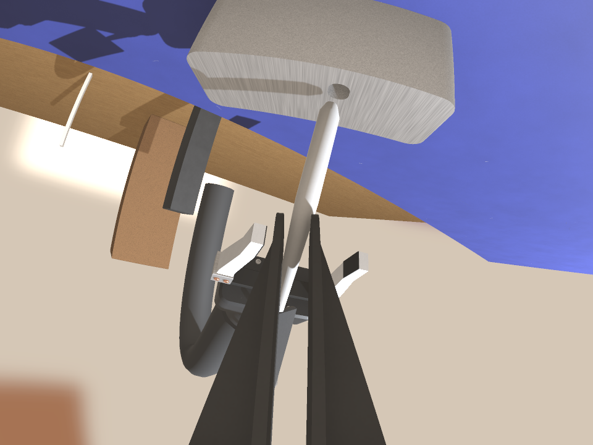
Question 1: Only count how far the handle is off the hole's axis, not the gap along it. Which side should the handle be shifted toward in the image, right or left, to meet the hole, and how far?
Right, 1.3 mm
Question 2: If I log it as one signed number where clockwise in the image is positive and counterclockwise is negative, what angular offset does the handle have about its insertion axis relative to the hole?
-19.9°
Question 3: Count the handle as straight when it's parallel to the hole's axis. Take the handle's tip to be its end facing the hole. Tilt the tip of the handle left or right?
Left
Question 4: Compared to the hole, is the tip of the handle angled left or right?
Right.
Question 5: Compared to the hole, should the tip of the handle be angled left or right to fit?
Left.
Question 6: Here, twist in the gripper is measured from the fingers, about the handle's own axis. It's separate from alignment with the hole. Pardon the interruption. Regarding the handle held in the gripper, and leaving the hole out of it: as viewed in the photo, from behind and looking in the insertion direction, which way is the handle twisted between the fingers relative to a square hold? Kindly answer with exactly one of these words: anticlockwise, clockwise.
anticlockwise
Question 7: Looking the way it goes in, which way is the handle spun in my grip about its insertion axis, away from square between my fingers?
Counterclockwise
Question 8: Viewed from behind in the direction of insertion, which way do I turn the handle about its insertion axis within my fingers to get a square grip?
Clockwise
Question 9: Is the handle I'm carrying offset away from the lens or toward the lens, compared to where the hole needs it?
It's offset away from the lens.
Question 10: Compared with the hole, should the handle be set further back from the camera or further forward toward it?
Further forward
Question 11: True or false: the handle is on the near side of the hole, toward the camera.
False
